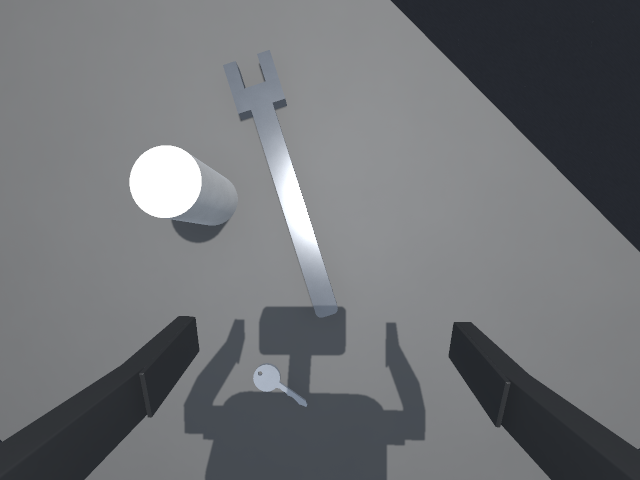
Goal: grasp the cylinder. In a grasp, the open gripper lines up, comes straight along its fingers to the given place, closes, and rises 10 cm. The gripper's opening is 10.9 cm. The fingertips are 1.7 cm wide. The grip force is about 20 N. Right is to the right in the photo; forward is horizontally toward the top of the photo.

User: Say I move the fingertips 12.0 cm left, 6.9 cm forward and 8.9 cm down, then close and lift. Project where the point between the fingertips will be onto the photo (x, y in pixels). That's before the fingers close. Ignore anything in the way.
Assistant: (172, 206)

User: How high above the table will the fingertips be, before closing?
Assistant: 2.8 cm

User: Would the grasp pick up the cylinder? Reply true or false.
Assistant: true
